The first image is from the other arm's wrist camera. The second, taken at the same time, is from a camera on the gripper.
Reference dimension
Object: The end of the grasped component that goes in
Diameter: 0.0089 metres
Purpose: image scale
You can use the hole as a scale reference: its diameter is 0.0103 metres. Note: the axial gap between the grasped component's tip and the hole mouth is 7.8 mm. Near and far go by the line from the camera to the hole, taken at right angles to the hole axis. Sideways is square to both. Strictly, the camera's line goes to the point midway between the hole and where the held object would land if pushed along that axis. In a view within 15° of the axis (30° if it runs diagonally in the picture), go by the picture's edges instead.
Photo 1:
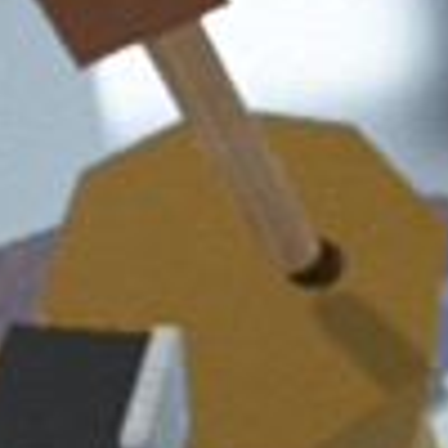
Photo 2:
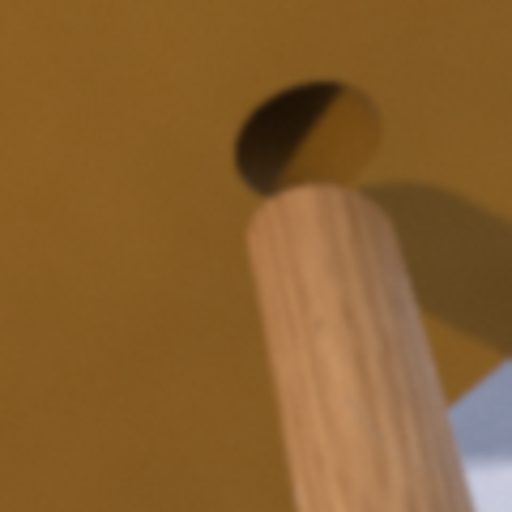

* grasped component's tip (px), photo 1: (293, 251)
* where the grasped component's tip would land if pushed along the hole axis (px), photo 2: (265, 184)
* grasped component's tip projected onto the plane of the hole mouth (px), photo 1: (294, 276)
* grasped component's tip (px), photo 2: (320, 240)
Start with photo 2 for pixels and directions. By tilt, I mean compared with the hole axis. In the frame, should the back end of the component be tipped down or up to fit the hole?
up
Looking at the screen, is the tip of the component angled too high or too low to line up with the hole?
Too high
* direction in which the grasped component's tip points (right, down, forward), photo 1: [0.23, 0.62, 0.75]
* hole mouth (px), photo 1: (314, 263)
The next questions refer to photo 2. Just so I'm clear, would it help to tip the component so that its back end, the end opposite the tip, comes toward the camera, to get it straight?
No
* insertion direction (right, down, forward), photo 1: [-0.12, 0.56, 0.82]
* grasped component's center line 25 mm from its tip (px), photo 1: (233, 145)
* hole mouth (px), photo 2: (307, 142)
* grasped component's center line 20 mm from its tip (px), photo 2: (357, 395)
